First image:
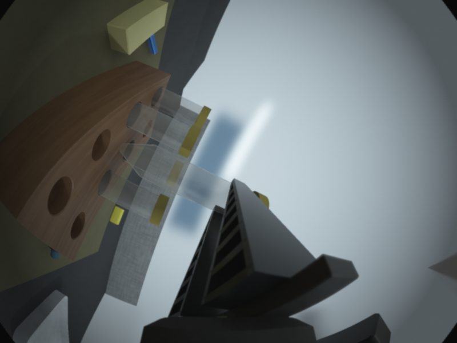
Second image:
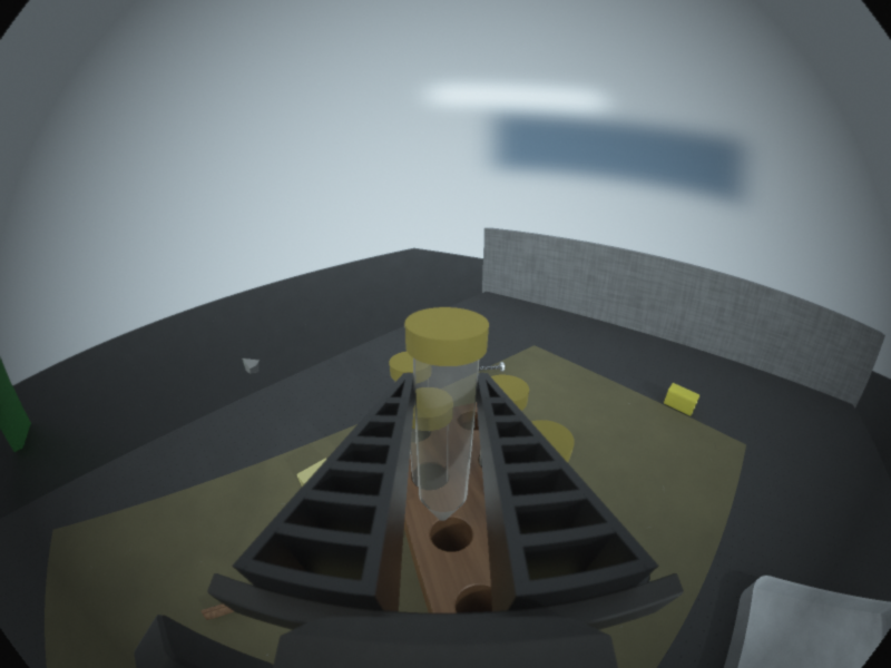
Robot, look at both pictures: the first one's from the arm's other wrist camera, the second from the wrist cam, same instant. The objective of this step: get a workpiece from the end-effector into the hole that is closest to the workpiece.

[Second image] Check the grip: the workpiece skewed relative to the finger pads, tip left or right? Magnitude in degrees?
Left, 1 degree
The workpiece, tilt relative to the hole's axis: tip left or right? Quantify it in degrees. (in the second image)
Left, 1 degree
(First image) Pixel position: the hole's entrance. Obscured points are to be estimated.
(102, 145)
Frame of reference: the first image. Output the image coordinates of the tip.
(121, 147)
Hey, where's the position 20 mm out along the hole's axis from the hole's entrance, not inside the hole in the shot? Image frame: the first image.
(123, 156)
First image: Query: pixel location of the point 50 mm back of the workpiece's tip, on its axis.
(182, 178)
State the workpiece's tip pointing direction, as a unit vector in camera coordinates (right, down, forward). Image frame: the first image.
[-0.86, -0.43, -0.28]
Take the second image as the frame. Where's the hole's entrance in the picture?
(451, 533)
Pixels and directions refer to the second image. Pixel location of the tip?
(442, 516)
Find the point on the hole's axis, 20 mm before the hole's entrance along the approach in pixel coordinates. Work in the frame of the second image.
(451, 515)
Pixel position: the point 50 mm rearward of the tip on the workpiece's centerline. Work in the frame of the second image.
(443, 455)
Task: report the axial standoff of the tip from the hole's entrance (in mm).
15.9 mm
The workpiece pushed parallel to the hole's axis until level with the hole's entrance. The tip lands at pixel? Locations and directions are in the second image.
(442, 530)
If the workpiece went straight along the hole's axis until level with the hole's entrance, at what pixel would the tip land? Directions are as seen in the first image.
(104, 138)
